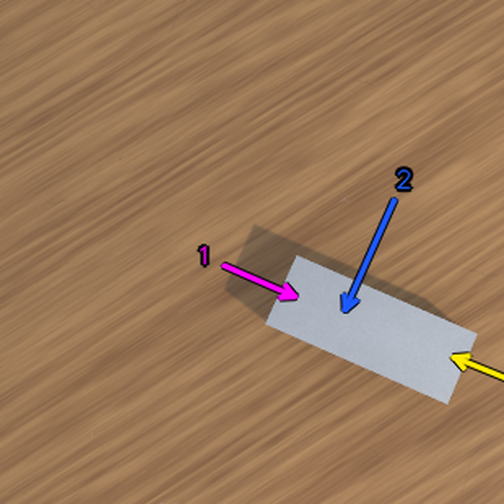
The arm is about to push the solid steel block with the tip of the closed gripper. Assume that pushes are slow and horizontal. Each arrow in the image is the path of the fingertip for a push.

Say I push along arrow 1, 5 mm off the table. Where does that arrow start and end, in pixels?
From (224, 265) to (295, 296)

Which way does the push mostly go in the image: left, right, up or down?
right

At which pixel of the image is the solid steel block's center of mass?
(372, 330)

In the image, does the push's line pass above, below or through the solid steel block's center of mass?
Through it

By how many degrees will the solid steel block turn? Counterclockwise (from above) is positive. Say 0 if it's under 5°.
0
